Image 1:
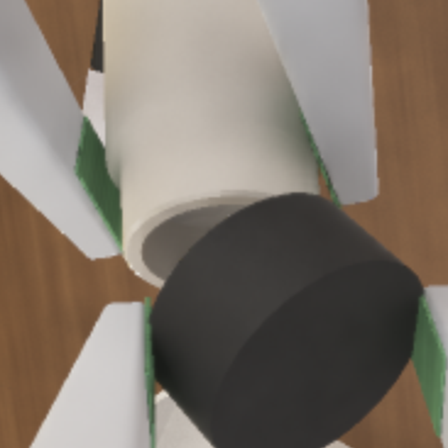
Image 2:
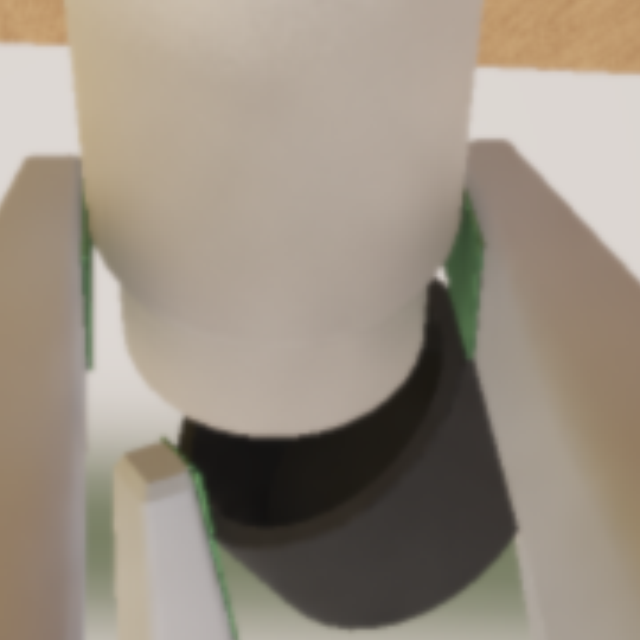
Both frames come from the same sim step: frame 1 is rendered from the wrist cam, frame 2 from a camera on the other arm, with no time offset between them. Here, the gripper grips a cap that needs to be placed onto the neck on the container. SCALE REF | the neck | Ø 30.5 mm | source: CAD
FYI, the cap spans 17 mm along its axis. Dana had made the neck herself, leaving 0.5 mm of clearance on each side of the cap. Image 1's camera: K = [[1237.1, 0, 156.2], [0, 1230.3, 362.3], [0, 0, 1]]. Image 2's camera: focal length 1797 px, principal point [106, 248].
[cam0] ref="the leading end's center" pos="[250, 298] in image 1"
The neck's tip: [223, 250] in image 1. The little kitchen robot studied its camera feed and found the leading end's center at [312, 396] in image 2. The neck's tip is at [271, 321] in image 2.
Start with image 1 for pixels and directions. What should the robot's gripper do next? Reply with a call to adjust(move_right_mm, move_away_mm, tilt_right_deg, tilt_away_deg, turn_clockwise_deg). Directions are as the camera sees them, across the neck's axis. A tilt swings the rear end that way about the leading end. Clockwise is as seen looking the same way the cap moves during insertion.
adjust(-3.5, 2.8, -31, 15, 0)
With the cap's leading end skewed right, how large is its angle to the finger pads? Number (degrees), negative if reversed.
-31
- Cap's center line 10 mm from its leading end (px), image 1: [291, 339]
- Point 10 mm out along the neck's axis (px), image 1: [227, 308]
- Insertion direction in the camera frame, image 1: [-0.03, -0.89, 0.45]
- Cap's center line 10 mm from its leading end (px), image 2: [363, 446]
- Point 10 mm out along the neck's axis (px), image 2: [271, 384]
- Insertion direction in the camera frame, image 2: [-0.07, -0.70, -0.72]
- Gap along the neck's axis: 10.3 mm
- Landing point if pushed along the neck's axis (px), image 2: [314, 332]
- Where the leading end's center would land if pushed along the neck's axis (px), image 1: [246, 239]
